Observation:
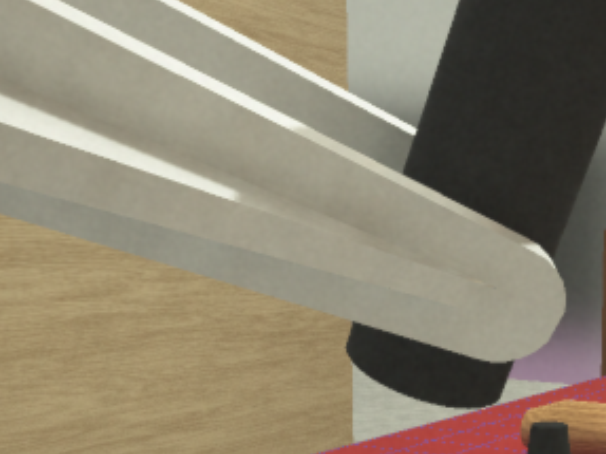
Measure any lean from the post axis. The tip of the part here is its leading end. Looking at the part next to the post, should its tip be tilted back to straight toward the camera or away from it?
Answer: Its tip should be tilted back toward the camera.
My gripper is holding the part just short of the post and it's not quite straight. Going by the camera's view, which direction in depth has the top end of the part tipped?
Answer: Toward the camera
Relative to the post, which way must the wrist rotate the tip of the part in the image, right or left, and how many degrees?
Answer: Right, 19 degrees
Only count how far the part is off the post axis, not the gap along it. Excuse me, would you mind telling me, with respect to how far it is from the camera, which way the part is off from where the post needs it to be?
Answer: Too far from the camera
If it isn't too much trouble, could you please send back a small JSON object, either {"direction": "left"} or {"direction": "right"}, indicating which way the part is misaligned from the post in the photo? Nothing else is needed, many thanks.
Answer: {"direction": "left"}
